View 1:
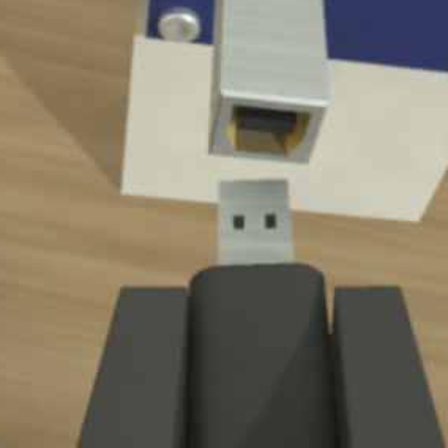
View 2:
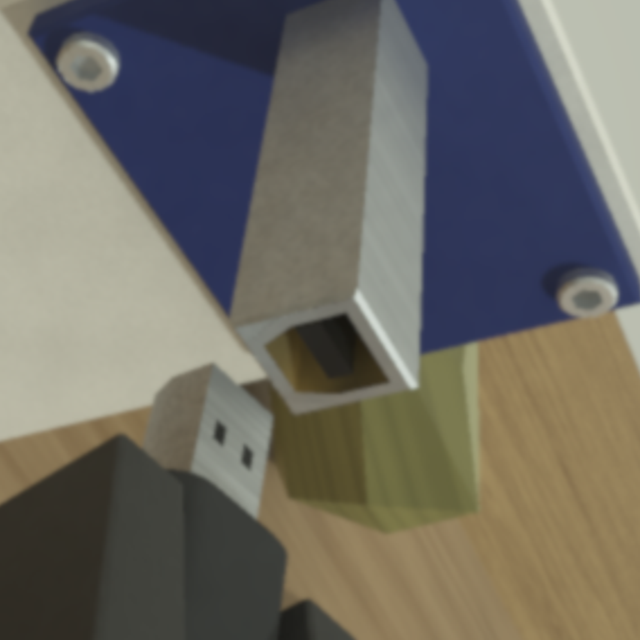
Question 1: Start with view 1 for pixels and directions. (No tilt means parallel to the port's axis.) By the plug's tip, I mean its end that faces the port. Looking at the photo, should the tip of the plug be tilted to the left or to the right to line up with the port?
To the right.
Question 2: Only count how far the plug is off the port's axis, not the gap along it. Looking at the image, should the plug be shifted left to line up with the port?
No
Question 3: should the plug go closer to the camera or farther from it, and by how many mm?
closer to the camera, 10.3 mm
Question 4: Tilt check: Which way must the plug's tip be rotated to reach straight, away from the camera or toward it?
The tip must be rotated 3° away from the camera.
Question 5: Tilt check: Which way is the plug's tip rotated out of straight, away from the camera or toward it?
The tip is rotated 3° toward the camera.
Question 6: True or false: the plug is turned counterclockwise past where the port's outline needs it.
True
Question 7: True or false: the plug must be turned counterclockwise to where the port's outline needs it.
False
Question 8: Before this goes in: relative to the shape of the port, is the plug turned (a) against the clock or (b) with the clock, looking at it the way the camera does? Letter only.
a
